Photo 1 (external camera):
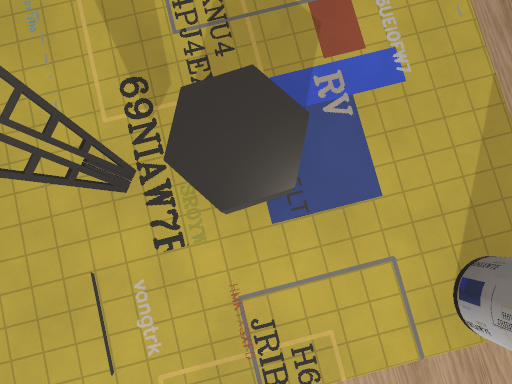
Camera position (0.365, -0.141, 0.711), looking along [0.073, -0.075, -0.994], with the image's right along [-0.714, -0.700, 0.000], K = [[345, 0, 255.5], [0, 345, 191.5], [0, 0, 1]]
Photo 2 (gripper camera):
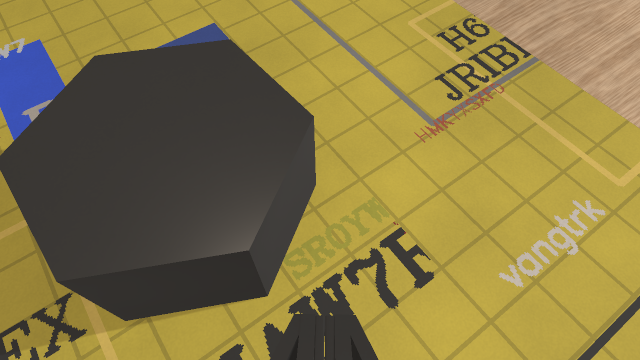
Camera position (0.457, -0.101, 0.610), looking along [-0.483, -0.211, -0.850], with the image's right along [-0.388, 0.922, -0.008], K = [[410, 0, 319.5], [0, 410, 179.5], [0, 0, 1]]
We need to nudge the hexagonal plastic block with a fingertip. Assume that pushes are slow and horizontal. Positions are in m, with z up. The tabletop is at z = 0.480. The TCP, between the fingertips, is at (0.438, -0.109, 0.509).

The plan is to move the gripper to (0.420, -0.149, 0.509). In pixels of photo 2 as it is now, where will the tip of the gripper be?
(216, 210)

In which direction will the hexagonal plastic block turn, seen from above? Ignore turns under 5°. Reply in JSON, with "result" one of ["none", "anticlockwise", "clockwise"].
{"result": "none"}

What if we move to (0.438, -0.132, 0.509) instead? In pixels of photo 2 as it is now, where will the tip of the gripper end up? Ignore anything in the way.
(238, 294)

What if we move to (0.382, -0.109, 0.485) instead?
(385, 193)

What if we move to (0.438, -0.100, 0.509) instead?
(362, 348)

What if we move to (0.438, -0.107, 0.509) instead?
(331, 335)
